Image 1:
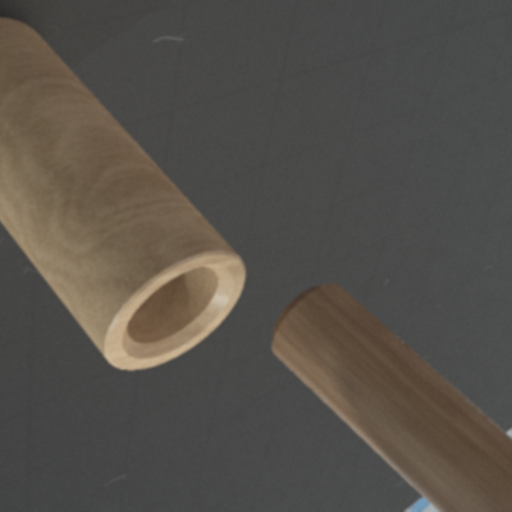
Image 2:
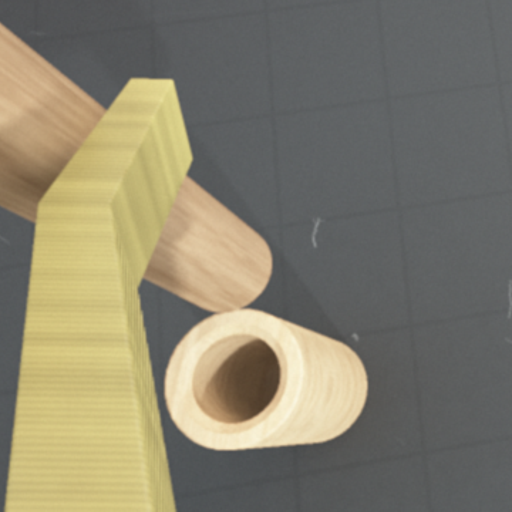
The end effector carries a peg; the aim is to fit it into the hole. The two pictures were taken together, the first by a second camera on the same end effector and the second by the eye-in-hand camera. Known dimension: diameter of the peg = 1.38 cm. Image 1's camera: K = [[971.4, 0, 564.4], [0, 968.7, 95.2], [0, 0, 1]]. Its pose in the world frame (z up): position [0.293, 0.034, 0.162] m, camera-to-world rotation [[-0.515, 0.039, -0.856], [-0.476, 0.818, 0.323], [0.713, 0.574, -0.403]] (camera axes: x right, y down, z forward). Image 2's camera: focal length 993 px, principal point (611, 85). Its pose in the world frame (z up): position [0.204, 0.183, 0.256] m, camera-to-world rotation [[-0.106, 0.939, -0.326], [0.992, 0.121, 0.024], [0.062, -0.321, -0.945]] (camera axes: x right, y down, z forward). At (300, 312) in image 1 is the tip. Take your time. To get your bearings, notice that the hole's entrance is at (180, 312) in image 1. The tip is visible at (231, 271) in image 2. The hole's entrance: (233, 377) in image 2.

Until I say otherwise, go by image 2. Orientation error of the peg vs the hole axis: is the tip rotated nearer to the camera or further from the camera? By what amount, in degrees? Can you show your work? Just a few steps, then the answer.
Tip at (231, 271)
50 mm back along its center line: (89, 178)
If it were straight, that would be at (100, 207)
The difference has a component of 23.4 px further from the camera
At about 8.61 px/mm, that's 23.4 / 8.61 = 2.7 mm
Its back end leans asin(2.7 / 50) = 3° that way, so its tip points nearer to the camera
Final answer: 3 degrees nearer
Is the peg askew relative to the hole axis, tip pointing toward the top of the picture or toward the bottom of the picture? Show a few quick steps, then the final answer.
Tip at (231, 271)
50 mm back along its center line: (89, 178)
If it were straight, that would be at (100, 207)
The difference has a component of 25.1 px toward the top of the picture
At about 9.11 px/mm, that's 25.1 / 9.11 = 2.8 mm
Its back end leans asin(2.8 / 50) = 3° that way, so its tip points toward the bottom of the picture
Final answer: Down
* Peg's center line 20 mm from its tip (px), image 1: (390, 395)
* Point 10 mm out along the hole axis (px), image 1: (219, 359)
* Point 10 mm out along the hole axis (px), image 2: (214, 374)
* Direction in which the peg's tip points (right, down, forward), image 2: [-0.03, 0.39, 0.92]
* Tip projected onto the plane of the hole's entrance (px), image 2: (245, 277)
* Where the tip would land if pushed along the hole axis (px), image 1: (271, 280)
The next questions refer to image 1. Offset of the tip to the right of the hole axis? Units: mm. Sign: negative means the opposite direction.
12.5
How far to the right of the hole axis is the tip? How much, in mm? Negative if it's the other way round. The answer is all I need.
12.5
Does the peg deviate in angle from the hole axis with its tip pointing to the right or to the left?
Left
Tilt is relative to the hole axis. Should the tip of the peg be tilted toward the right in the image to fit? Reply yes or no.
yes
